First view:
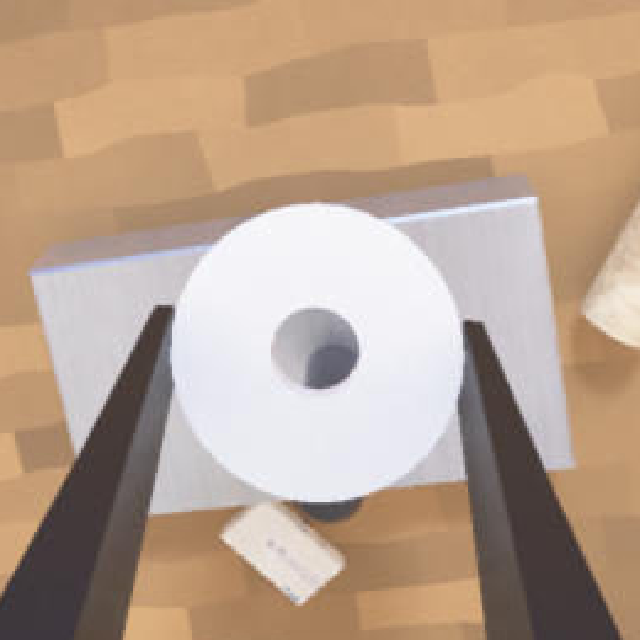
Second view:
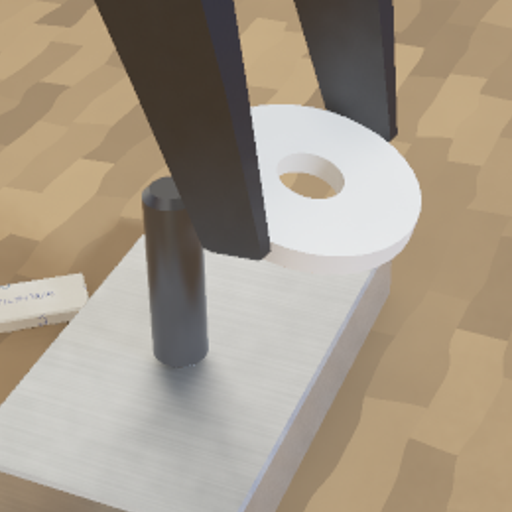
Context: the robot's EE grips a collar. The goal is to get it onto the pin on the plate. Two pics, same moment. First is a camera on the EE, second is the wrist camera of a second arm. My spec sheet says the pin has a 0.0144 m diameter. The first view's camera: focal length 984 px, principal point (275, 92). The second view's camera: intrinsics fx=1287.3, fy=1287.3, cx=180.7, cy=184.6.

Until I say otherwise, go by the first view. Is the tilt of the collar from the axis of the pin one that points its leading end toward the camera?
No
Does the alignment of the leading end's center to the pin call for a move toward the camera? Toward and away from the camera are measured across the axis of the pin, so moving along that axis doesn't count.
No
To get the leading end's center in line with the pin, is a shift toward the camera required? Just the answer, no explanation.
No
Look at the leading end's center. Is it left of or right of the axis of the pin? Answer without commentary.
Left
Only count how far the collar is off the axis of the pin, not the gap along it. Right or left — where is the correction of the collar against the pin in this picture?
Right
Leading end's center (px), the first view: (316, 345)
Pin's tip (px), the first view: (326, 497)
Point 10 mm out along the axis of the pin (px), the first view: (324, 531)
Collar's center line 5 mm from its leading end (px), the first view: (315, 351)
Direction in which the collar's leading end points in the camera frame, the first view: [0.09, 0.06, 0.99]
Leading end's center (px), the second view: (304, 194)
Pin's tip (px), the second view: (171, 187)
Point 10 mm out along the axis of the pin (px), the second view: (168, 151)
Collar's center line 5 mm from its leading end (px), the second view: (310, 178)
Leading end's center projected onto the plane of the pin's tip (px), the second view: (304, 227)
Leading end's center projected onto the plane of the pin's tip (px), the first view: (319, 323)
